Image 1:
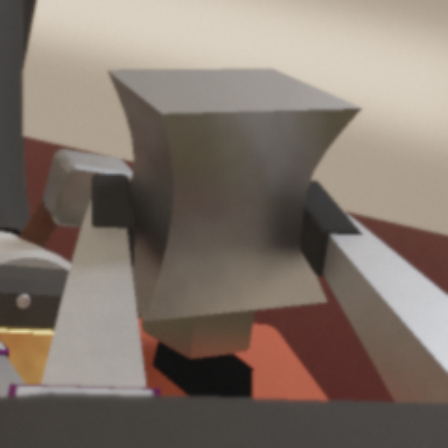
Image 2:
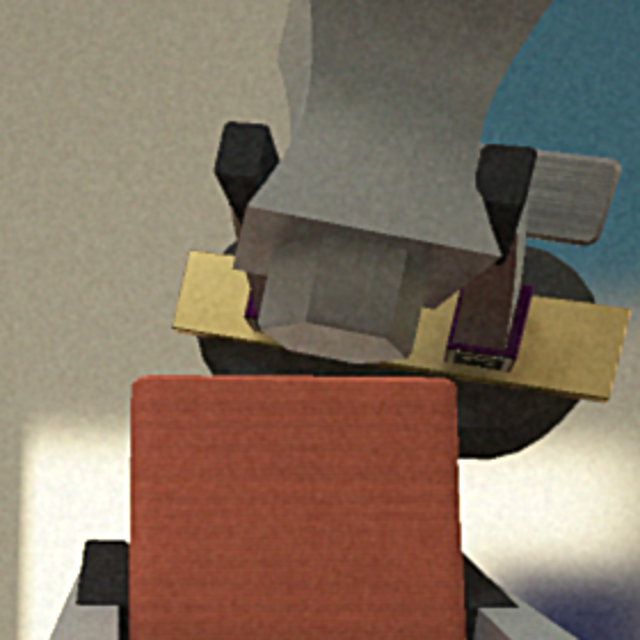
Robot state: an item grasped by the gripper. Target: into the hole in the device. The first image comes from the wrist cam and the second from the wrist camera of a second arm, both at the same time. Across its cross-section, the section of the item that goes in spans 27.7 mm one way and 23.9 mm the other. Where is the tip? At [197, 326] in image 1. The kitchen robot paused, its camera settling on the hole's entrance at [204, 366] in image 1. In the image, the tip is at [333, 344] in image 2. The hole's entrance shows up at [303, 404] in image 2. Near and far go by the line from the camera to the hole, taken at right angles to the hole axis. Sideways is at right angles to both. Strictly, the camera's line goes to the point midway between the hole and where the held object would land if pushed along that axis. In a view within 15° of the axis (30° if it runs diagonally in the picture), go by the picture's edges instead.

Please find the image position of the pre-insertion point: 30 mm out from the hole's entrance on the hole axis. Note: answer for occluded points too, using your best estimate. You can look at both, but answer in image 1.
[251, 263]

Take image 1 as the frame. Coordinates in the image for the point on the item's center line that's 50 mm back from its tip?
[222, 117]

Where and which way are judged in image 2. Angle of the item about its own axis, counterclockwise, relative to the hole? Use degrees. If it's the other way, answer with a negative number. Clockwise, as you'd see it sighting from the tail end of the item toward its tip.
-2

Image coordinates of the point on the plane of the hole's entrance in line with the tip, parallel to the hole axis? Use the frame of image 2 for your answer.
[334, 402]

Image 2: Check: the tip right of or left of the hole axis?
right

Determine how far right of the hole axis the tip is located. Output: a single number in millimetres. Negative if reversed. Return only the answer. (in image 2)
5

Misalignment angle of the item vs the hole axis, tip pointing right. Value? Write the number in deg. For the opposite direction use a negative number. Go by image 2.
-13

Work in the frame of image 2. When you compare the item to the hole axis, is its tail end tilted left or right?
right

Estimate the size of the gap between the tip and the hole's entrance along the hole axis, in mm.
10 mm

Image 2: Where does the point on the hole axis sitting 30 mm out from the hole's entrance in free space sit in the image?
[300, 243]

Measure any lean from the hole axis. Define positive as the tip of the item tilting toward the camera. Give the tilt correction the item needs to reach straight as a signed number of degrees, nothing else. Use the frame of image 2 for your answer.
5

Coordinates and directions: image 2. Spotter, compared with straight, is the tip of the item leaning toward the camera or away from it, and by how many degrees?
Away from the camera, 5°

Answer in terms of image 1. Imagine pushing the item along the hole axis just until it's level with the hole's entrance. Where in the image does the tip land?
[182, 361]

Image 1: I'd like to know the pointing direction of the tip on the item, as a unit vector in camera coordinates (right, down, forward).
[-0.05, 0.94, 0.34]

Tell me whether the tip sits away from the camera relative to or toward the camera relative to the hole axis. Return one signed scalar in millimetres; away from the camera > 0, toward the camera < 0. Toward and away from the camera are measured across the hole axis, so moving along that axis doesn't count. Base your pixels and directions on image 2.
-1
